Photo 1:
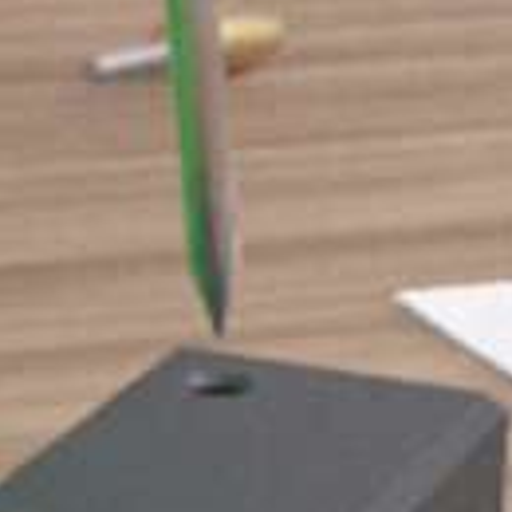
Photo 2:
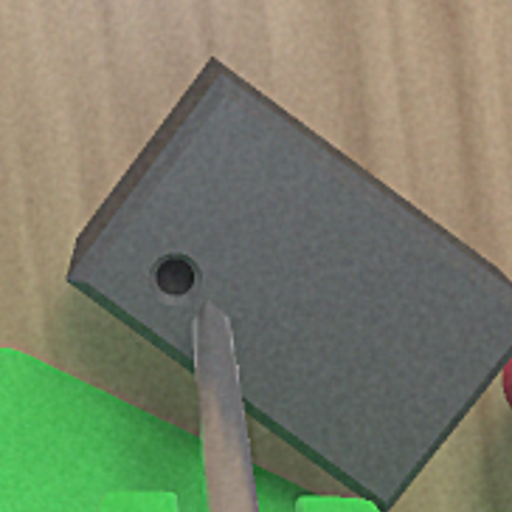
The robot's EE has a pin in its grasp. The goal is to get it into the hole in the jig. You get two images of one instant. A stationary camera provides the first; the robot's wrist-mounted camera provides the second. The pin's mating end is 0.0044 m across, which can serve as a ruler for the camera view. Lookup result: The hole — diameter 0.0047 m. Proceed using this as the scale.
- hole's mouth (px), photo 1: [216, 383]
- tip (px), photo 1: [219, 335]
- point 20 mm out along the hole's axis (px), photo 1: [224, 160]
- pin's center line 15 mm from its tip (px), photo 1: [205, 166]
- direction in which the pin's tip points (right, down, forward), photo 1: [0.09, 0.93, 0.35]
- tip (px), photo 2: [208, 302]
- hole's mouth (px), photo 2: [175, 279]
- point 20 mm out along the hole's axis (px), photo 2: [178, 335]
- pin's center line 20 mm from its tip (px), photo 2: [218, 387]
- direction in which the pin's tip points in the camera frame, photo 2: [0.03, -0.20, 0.98]
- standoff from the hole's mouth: 5.7 mm
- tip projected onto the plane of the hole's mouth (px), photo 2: [206, 287]
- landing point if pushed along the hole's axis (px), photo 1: [217, 398]
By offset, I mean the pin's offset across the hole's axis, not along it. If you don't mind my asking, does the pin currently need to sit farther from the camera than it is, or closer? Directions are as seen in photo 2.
closer
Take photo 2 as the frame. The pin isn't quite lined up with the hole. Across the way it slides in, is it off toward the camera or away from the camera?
away
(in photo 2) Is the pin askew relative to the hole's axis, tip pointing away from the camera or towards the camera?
towards
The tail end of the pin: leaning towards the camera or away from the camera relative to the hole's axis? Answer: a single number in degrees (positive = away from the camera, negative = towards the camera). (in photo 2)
7
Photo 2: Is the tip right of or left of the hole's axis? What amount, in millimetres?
3.6 mm right
